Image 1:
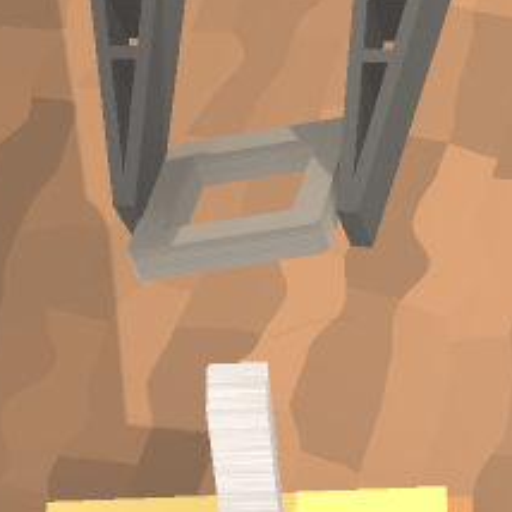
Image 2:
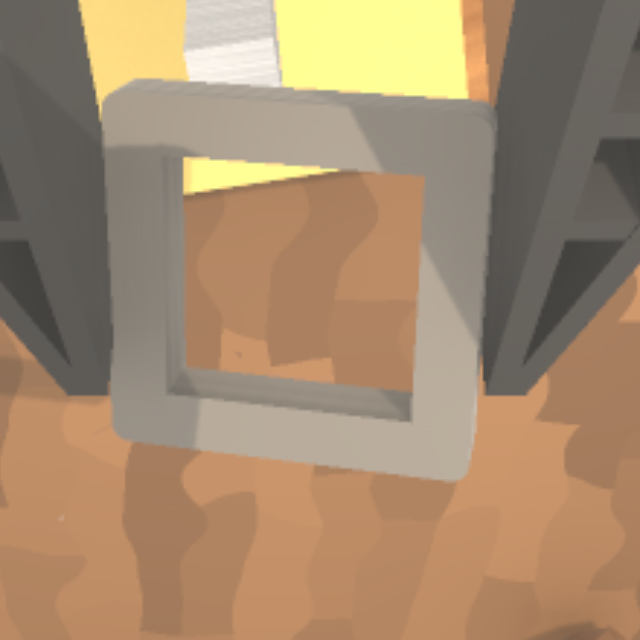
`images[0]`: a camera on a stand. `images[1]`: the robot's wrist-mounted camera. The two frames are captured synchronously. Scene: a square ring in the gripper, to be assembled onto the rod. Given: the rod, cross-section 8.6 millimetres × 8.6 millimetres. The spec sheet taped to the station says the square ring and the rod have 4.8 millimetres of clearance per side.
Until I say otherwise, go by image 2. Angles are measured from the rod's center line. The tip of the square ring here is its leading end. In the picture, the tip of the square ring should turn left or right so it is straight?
left

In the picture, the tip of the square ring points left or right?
right

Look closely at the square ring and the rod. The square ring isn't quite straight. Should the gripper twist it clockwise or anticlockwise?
anticlockwise

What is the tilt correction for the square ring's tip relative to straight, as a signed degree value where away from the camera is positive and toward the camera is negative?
-13.5°

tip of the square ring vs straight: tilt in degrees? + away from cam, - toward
+13.5°

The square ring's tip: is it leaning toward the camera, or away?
away

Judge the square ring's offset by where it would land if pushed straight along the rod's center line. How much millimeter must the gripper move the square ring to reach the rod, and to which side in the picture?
5 mm to the left

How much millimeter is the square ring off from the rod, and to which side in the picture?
5 mm to the right

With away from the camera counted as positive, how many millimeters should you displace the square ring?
1 mm

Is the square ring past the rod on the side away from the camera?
No
